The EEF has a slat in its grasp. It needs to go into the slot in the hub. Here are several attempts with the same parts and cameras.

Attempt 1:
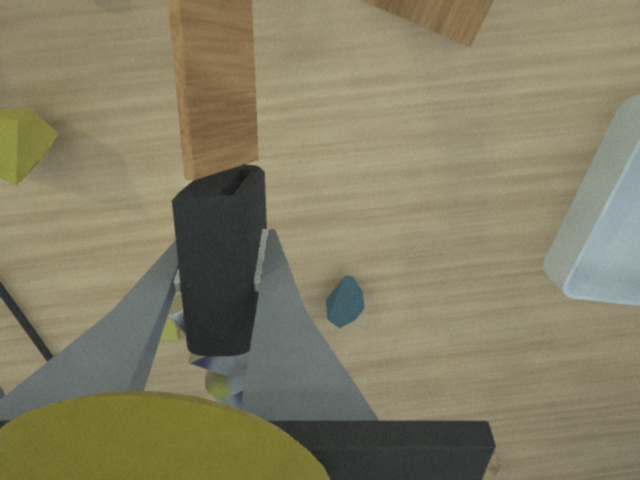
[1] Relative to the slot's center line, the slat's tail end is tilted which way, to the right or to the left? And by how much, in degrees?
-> 0.0°
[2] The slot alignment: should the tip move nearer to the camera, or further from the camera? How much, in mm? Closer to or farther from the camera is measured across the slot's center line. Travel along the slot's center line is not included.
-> 2 mm nearer
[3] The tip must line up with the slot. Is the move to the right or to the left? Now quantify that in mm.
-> 3 mm right
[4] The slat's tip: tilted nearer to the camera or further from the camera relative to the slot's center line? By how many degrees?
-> 0.0°
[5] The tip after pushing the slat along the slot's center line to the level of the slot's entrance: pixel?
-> (226, 179)
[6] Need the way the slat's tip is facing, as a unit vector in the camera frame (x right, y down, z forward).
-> [0.00, 0.94, 0.33]

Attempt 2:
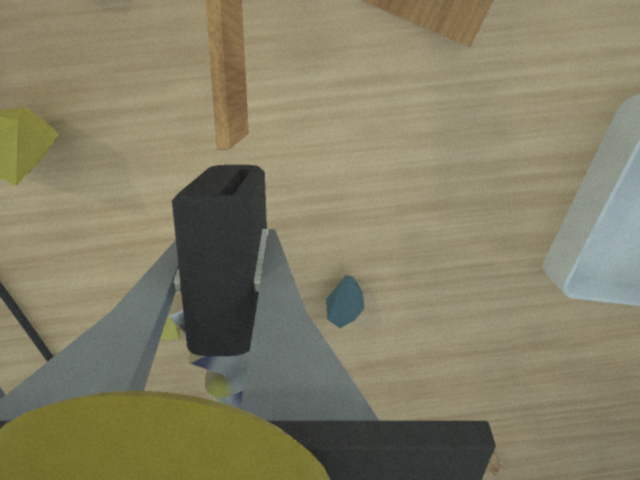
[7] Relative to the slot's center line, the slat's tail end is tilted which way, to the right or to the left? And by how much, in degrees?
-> 0.2° left
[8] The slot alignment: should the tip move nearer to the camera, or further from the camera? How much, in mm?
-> 0 mm
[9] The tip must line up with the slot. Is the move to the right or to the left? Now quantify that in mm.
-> 0 mm
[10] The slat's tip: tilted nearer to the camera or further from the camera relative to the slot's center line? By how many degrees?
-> 0.0°
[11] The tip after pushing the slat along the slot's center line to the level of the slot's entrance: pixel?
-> (236, 180)
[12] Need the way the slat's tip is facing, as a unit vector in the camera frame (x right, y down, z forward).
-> [0.00, 0.94, 0.33]

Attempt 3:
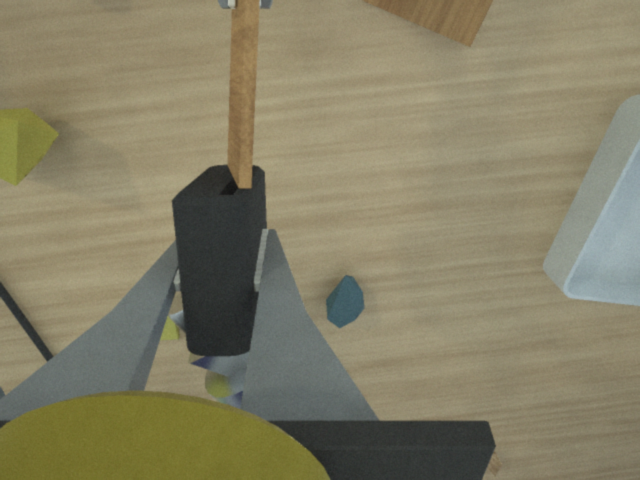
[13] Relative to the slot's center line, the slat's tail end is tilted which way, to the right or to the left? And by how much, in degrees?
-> 5.2° right
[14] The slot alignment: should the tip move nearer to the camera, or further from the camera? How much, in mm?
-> 3 mm nearer
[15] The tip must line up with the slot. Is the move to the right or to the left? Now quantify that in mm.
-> 0 mm
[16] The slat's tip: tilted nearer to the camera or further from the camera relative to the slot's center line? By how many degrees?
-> 0.1° nearer
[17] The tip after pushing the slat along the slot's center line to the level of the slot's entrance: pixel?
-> (238, 178)
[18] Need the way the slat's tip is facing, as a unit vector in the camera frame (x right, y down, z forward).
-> [-0.09, 0.95, 0.31]

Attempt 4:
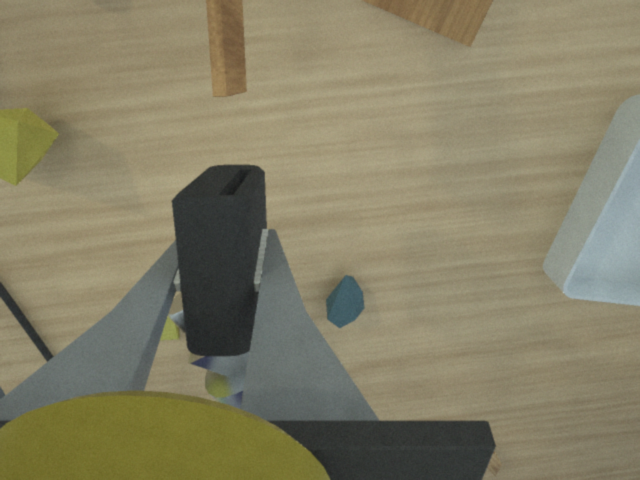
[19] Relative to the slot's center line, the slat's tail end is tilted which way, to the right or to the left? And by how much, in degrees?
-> 0.0°
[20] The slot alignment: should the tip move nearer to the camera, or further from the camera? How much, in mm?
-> 0 mm
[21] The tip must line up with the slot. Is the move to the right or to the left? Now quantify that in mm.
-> 0 mm
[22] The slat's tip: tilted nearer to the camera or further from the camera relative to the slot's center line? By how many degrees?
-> 0.0°
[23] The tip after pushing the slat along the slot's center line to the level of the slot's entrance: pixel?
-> (236, 180)
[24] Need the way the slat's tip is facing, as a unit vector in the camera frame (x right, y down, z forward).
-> [0.00, 0.94, 0.33]

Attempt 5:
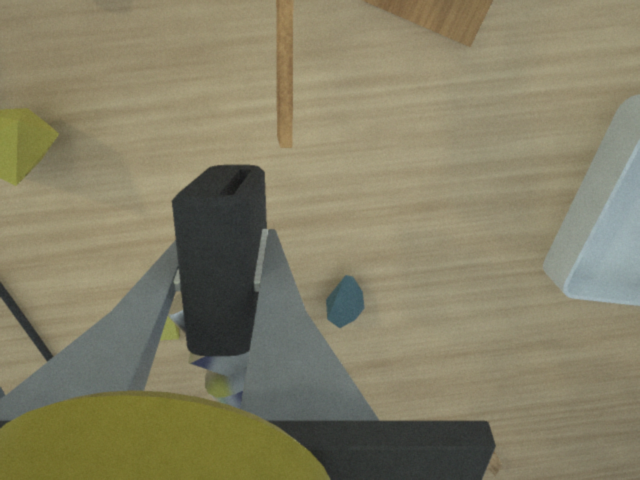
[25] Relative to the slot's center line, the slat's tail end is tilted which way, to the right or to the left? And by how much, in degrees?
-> 1.5° right
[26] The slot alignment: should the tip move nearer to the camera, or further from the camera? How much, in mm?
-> 5 mm nearer
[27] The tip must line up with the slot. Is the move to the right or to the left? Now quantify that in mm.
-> 15 mm left
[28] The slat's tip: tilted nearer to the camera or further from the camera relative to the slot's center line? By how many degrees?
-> 1.8° nearer
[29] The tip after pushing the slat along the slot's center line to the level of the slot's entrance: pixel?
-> (284, 176)
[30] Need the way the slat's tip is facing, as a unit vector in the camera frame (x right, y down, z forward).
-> [-0.02, 0.96, 0.29]

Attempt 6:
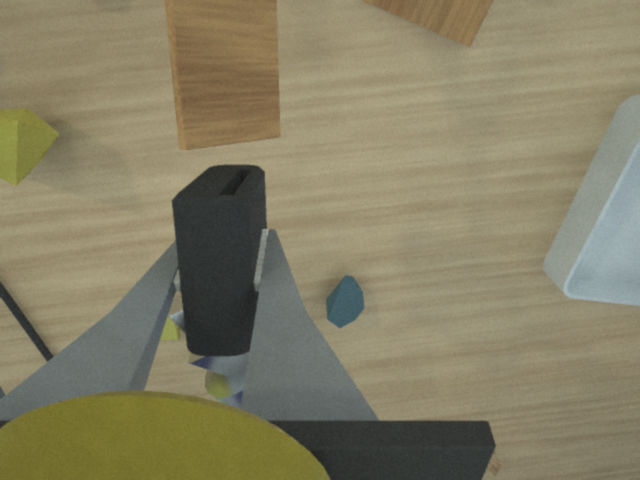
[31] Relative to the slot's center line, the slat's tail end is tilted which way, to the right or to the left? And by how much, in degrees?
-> 0.1° left
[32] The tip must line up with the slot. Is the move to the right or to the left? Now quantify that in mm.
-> 0 mm
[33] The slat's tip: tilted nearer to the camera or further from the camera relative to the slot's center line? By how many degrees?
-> 0.3° further
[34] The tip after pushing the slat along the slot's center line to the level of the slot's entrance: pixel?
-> (236, 180)
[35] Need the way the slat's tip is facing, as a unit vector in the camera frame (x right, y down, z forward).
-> [0.00, 0.94, 0.33]

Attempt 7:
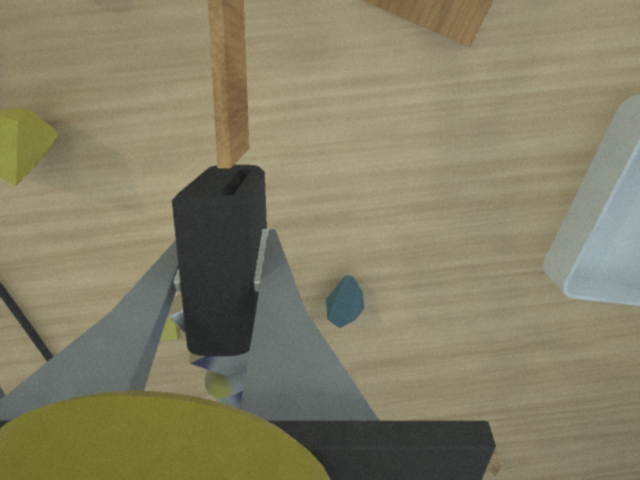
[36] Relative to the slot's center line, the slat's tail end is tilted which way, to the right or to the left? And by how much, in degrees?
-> 0.6° right
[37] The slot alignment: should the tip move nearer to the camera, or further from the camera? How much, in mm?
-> 0 mm
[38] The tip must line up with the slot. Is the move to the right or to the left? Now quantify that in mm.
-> 0 mm
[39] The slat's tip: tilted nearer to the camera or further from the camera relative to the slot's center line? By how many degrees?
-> 0.1° nearer
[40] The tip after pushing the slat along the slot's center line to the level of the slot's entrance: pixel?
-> (236, 180)
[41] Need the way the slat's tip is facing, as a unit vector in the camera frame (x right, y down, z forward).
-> [-0.01, 0.95, 0.32]

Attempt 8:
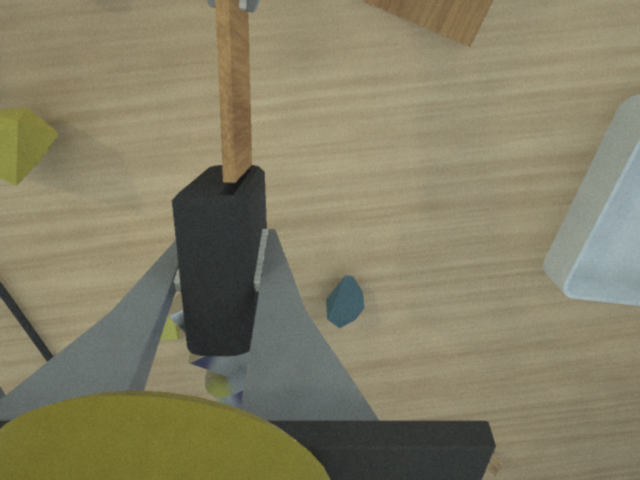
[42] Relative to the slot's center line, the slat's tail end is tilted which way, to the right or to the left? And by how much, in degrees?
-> 1.3° right
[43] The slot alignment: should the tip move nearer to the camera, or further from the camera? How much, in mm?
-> 7 mm nearer
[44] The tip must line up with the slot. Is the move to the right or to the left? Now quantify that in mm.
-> 1 mm left
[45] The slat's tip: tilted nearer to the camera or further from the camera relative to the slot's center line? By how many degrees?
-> 1.7° nearer
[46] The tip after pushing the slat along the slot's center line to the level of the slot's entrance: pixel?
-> (239, 175)
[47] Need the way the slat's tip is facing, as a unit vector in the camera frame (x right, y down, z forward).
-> [-0.02, 0.95, 0.30]
